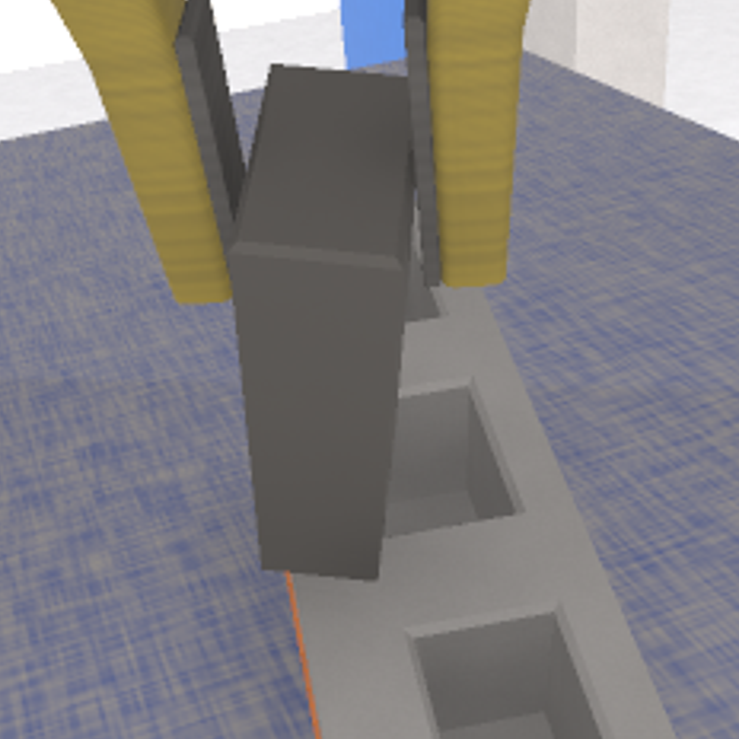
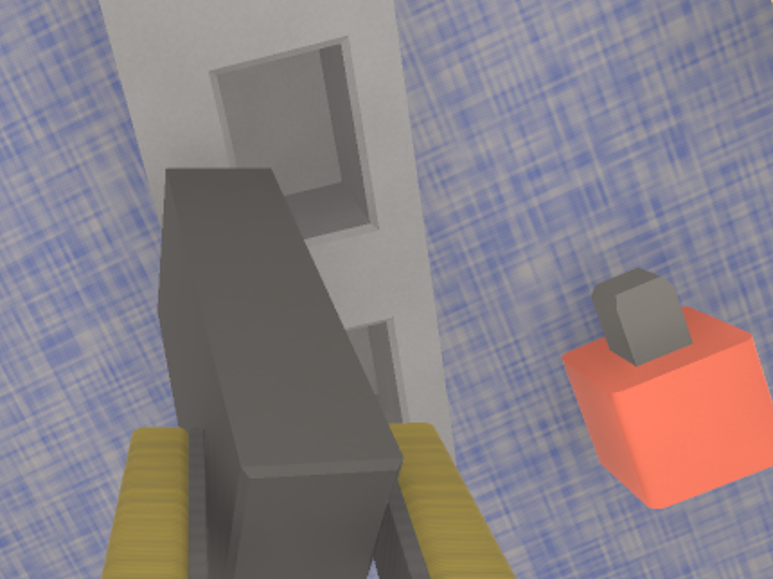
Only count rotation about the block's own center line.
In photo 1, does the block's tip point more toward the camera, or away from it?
away
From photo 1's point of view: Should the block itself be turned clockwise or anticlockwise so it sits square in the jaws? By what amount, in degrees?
anticlockwise, 5°
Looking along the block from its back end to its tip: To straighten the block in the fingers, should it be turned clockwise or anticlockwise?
anticlockwise
